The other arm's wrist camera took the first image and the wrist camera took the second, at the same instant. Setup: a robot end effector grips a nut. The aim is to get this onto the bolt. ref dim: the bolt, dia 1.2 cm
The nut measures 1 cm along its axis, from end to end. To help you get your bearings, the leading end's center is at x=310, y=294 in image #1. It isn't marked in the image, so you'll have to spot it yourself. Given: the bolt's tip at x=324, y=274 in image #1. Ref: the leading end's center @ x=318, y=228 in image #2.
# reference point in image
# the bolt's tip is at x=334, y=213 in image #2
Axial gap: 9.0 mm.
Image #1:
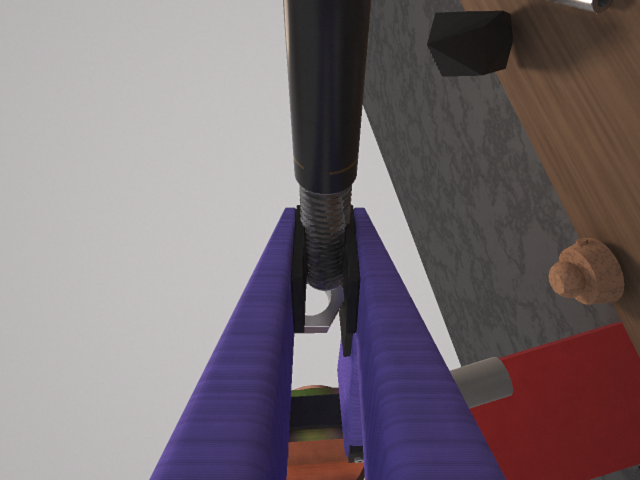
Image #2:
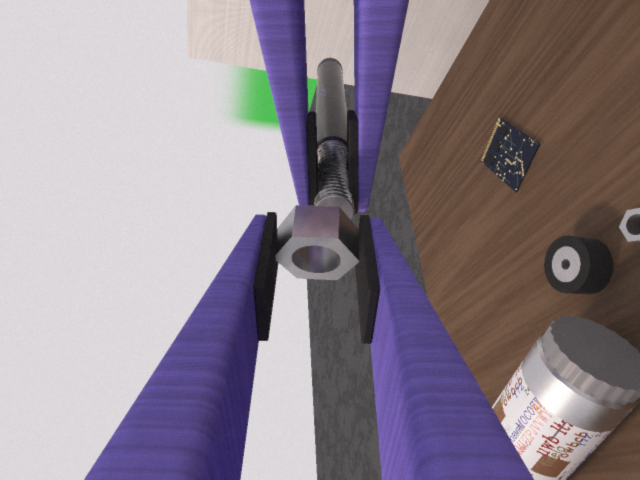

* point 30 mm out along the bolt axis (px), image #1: x=324, y=325
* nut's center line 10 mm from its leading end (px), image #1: x=308, y=302
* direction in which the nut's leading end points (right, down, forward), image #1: [0.06, -0.38, -0.92]
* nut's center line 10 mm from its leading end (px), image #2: x=316, y=259
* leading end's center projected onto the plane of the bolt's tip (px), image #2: x=319, y=210
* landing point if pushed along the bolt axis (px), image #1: x=309, y=277
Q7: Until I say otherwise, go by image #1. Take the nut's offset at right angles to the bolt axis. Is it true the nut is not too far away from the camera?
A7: Yes
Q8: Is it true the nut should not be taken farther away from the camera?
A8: No
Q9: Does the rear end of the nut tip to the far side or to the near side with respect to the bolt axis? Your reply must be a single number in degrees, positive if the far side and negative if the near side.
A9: 17
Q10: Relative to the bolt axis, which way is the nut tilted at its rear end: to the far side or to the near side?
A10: far side
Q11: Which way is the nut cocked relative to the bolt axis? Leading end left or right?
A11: right
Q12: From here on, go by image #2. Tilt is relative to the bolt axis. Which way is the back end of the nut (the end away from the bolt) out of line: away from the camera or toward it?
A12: Away from the camera
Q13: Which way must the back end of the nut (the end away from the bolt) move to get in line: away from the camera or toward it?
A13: Toward it
